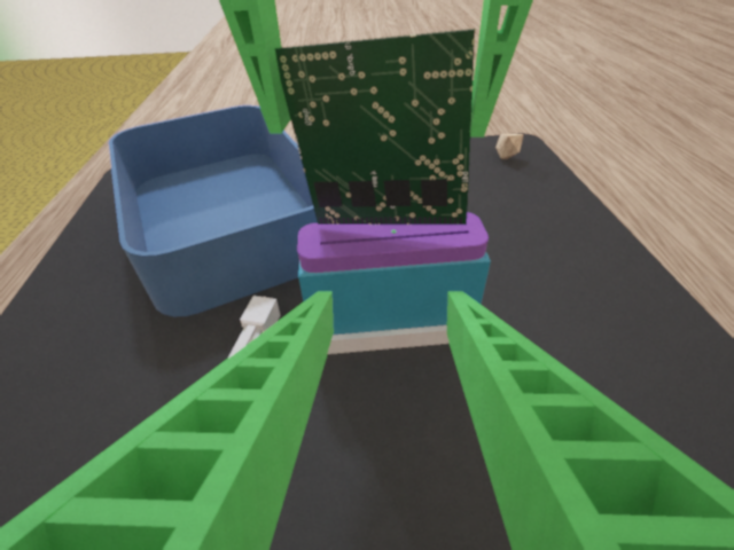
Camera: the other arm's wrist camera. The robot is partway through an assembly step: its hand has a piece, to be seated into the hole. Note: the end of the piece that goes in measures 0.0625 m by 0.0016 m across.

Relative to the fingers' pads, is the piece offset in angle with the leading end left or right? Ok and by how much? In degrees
5° right
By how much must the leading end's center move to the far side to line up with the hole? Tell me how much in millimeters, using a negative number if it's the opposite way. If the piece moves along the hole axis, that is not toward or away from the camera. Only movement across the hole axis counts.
-3.0
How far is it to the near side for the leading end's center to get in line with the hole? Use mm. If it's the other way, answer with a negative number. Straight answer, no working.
3.0
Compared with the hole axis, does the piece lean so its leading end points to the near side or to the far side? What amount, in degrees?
1° to the far side
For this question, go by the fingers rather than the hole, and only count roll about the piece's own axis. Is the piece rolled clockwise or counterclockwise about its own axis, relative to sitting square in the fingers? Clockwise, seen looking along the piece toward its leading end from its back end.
Clockwise
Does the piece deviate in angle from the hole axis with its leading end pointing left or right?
Right
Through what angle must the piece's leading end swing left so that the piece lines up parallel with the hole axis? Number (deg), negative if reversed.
6
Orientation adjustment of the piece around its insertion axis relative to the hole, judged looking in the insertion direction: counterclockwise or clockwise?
counterclockwise
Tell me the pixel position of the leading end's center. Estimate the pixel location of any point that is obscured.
(389, 224)
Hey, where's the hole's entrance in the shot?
(395, 237)
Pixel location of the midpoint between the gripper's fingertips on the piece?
(375, 127)
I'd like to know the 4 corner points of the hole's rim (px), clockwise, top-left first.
(321, 241), (467, 230), (468, 233), (321, 244)
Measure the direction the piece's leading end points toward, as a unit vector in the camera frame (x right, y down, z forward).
[0.13, 0.72, 0.68]
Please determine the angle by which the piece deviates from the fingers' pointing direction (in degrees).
6
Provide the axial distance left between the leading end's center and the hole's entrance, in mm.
4.8
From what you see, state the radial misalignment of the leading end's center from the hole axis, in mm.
3.8
